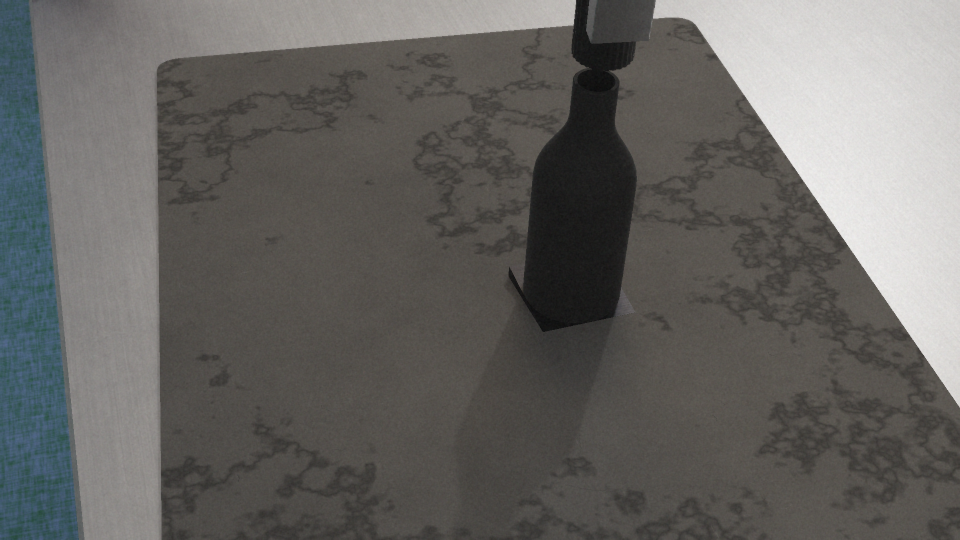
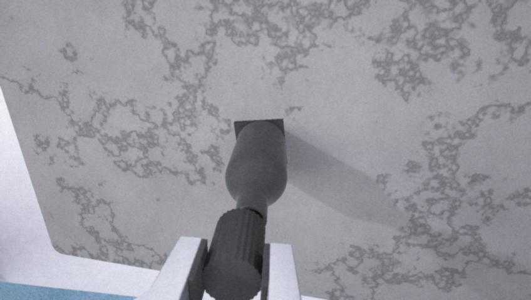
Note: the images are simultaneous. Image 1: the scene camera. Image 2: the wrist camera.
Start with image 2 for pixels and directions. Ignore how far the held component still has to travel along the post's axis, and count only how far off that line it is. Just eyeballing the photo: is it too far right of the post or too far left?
It's too far left.
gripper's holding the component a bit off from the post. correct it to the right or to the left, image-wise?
to the right
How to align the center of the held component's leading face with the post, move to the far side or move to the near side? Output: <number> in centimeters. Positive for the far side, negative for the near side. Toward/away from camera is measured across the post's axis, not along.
0.17
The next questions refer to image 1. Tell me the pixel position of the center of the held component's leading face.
(602, 52)
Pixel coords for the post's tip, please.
(596, 80)
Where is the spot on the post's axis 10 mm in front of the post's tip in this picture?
(599, 57)
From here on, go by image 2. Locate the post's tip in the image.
(250, 220)
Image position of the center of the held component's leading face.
(241, 228)
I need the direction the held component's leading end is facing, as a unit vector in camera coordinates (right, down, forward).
[0.03, -0.38, 0.93]
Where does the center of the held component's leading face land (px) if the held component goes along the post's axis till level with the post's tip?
(243, 216)
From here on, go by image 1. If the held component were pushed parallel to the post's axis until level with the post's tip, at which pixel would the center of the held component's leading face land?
(600, 74)
